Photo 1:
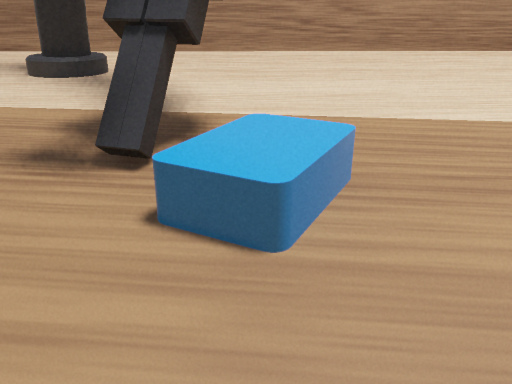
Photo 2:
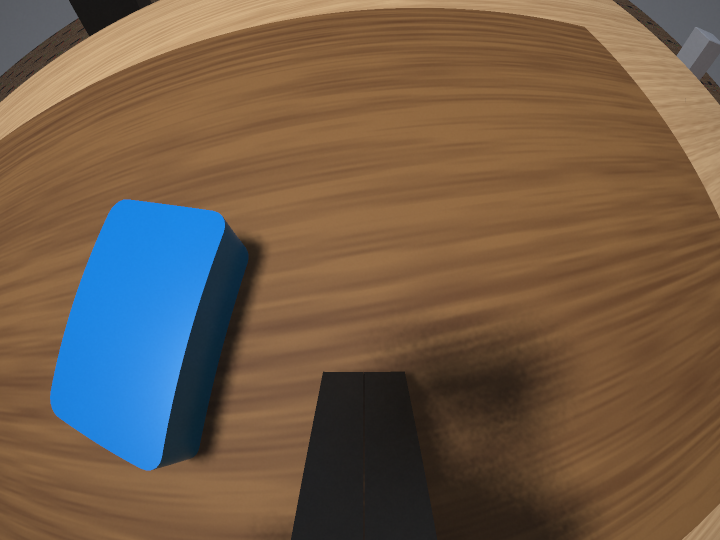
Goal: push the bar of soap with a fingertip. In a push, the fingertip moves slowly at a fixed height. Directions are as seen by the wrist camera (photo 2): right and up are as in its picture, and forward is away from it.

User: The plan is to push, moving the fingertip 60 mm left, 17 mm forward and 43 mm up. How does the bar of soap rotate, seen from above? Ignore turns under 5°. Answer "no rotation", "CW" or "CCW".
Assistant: CCW

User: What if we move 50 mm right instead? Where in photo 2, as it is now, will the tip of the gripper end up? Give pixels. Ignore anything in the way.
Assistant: (515, 381)

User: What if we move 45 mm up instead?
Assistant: (364, 239)

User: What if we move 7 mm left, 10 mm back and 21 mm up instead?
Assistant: (336, 327)

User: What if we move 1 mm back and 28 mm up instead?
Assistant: (364, 298)

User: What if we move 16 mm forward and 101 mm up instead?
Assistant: (363, 96)
